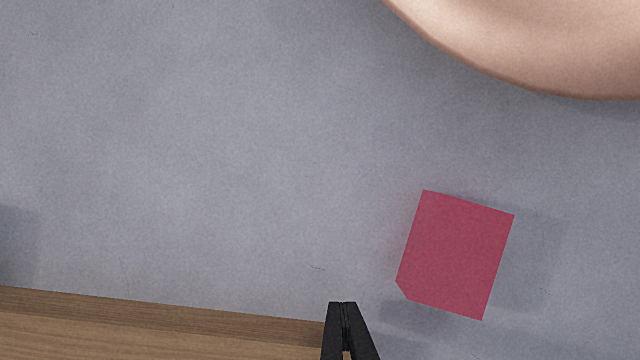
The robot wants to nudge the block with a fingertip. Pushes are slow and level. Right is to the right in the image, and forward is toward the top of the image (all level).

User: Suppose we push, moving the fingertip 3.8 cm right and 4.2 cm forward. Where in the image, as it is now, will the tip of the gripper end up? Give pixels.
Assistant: (432, 212)

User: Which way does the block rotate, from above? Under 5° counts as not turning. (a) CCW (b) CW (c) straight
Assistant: b
